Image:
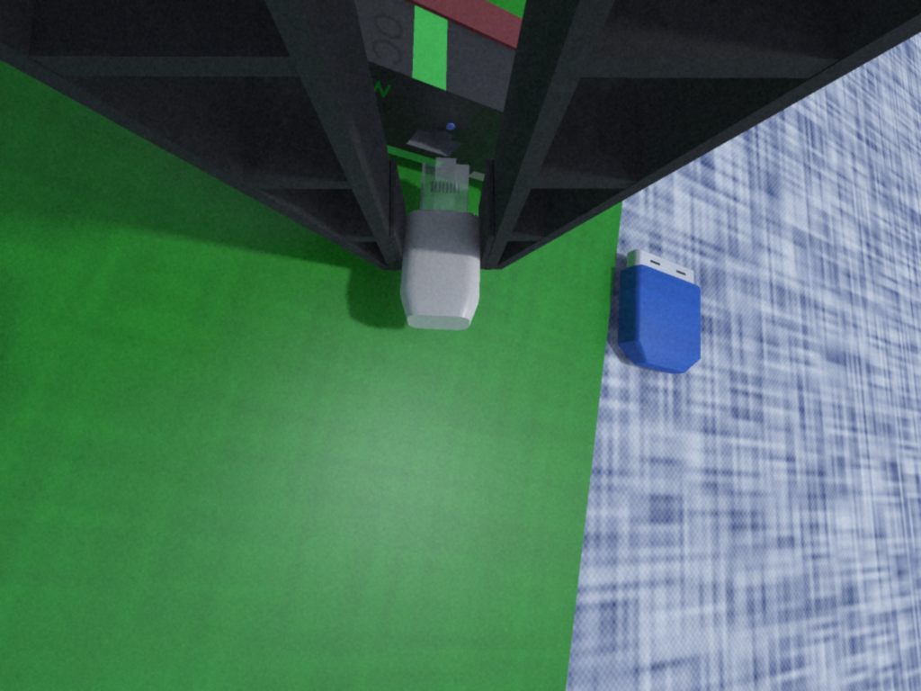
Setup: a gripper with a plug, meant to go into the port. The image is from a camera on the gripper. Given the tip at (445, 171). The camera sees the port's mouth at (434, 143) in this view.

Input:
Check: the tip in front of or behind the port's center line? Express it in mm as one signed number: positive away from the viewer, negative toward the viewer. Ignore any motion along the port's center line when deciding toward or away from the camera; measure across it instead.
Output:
2.9

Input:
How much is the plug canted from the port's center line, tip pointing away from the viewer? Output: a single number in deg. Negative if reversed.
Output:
8

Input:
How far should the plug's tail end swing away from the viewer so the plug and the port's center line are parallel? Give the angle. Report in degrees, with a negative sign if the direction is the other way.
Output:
8

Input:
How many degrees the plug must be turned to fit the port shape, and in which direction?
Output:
27° clockwise

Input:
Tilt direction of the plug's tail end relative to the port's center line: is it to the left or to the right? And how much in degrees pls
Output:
Left, 1°

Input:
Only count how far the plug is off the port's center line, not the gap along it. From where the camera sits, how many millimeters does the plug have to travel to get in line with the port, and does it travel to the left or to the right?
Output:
3.1 mm, to the left

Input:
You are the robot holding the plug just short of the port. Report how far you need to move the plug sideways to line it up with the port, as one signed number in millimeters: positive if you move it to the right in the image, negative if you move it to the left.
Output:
-3.1 mm
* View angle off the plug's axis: 52°
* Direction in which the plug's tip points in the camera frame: [0.04, -0.95, 0.31]
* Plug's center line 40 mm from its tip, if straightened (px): (442, 324)
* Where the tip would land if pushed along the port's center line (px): (446, 150)
